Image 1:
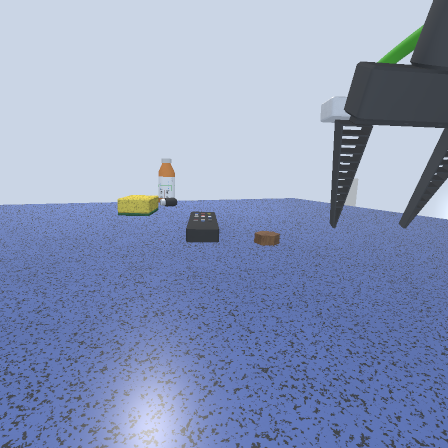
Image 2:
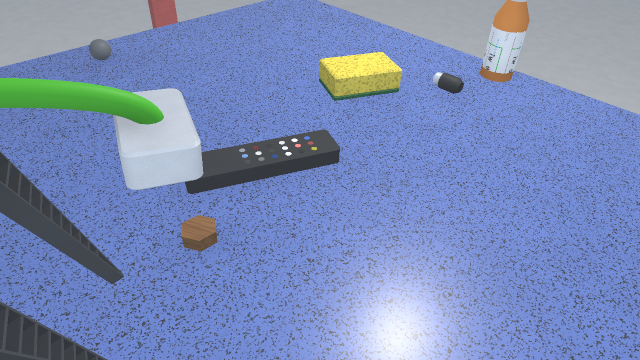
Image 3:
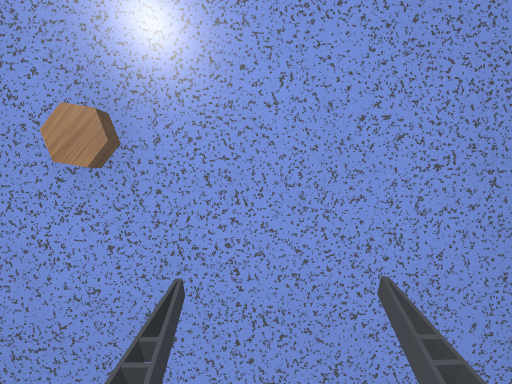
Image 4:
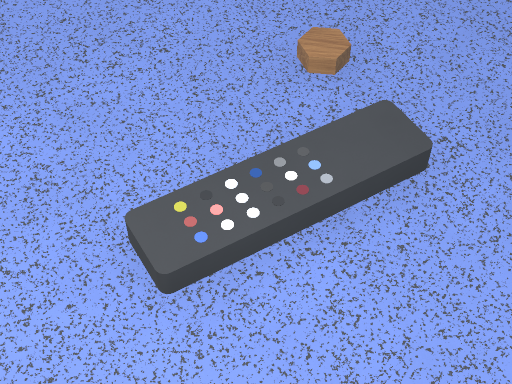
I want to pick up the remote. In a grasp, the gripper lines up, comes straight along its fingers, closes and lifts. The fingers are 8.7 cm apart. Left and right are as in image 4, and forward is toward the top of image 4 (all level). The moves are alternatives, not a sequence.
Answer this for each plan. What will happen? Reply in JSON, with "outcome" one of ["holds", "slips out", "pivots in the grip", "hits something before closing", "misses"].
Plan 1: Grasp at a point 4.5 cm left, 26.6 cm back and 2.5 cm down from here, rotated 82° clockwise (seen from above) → {"outcome": "hits something before closing"}
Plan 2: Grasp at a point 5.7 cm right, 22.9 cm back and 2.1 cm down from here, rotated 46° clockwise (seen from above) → {"outcome": "misses"}
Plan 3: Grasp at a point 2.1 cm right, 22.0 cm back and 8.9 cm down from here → {"outcome": "hits something before closing"}
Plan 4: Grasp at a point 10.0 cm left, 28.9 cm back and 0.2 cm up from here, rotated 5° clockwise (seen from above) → {"outcome": "misses"}
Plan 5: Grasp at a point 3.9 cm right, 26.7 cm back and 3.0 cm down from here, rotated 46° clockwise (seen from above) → {"outcome": "hits something before closing"}
